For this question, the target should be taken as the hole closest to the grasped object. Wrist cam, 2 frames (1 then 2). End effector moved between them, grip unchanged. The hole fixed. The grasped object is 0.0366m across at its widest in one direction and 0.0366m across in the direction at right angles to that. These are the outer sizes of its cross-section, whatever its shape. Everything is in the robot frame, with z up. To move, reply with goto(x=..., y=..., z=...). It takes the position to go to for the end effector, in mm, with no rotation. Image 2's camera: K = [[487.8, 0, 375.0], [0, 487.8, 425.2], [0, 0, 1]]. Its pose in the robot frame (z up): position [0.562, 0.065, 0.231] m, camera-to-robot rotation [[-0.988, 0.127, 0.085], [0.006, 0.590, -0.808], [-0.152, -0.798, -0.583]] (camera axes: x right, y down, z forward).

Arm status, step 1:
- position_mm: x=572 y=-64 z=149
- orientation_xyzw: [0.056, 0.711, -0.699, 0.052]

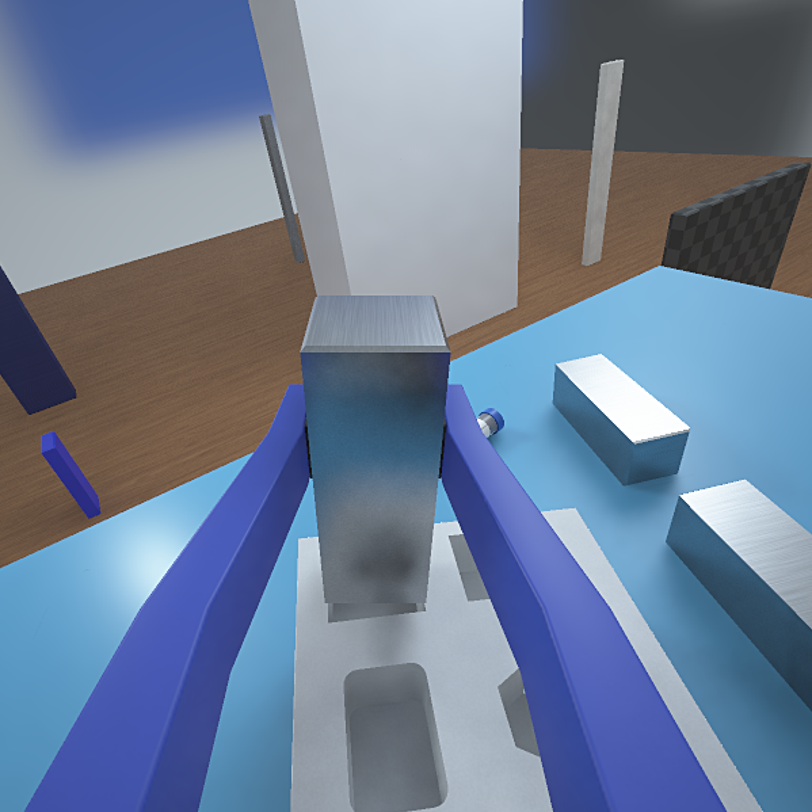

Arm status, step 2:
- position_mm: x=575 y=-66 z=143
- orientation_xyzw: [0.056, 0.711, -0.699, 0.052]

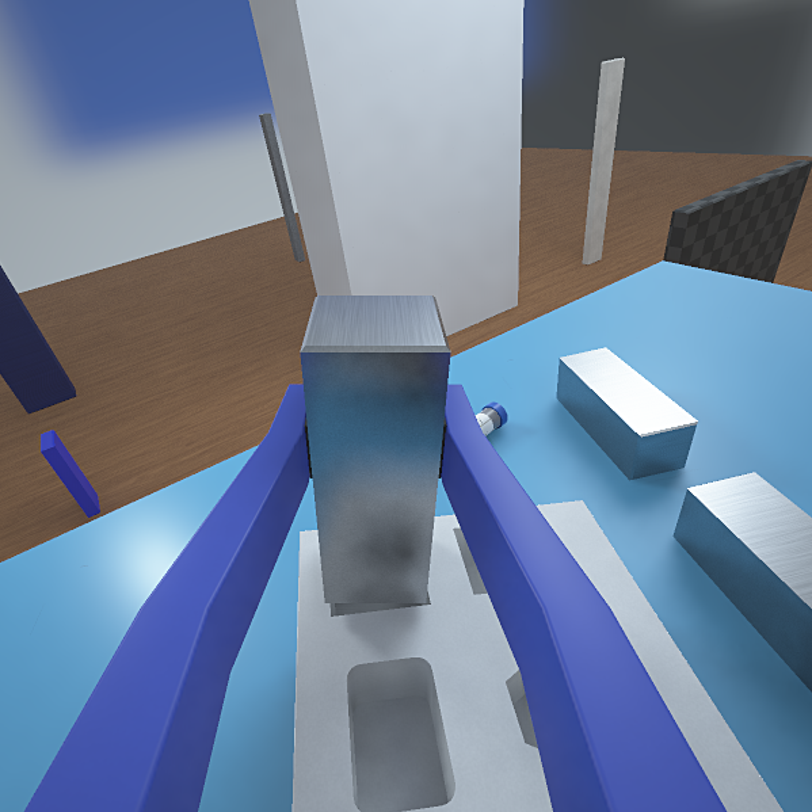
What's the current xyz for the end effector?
x=575 y=-66 z=143
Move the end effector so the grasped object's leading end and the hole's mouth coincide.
goto(x=575, y=-66, z=140)
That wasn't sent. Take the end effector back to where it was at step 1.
goto(x=572, y=-64, z=149)
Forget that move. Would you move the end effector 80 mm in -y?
goto(x=575, y=-146, z=143)
